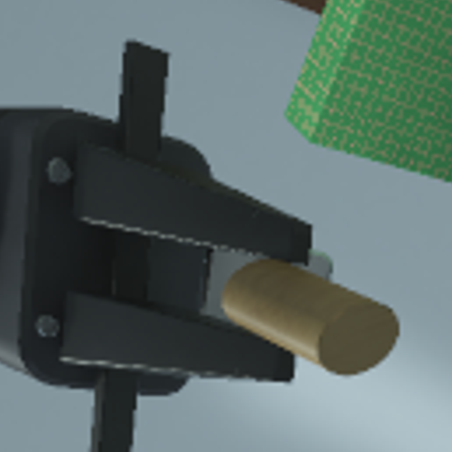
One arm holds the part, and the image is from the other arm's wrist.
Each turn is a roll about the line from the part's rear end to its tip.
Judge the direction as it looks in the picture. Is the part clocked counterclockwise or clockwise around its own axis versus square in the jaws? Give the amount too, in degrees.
counterclockwise, 26°

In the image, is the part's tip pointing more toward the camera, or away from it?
toward

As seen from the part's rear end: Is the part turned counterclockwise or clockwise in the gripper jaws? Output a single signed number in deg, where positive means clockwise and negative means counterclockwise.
26

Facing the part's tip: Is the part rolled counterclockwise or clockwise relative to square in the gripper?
counterclockwise

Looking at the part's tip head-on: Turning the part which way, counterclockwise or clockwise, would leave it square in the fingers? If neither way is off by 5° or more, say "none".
clockwise
